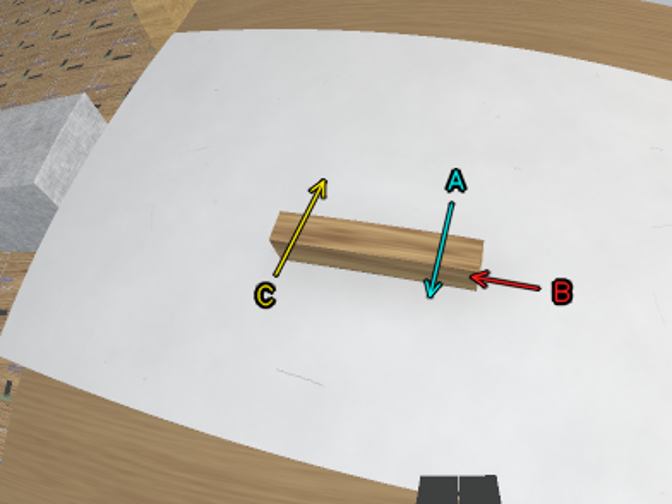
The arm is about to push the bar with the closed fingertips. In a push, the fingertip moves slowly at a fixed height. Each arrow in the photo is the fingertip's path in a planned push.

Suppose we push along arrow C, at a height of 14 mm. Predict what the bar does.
It slides, and turns clockwise by about 40° (seen from above).
